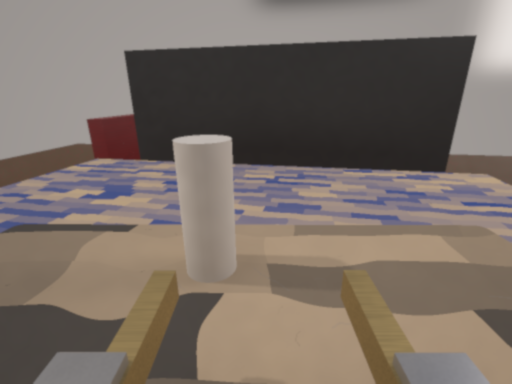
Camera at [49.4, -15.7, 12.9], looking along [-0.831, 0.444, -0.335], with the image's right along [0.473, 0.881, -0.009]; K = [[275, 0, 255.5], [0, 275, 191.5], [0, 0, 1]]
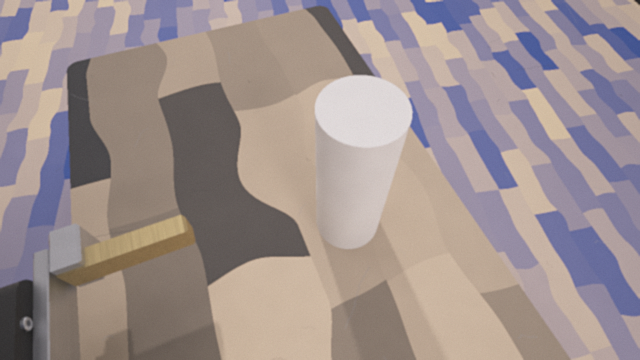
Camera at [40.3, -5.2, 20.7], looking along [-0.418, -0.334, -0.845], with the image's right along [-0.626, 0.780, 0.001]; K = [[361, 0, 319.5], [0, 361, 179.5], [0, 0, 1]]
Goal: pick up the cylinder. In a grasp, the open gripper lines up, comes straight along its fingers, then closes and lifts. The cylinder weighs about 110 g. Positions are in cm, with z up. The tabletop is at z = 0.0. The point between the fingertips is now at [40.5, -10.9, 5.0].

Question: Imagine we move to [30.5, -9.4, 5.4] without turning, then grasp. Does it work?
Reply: Yes

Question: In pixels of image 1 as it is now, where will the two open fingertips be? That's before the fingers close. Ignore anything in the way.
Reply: [165, 198] and [260, 197]

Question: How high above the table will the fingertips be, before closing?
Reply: 5.4 cm

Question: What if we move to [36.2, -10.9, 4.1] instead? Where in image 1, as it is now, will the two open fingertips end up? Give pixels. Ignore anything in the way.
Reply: [162, 253] and [285, 253]

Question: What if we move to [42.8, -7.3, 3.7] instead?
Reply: [274, 310] and [436, 310]
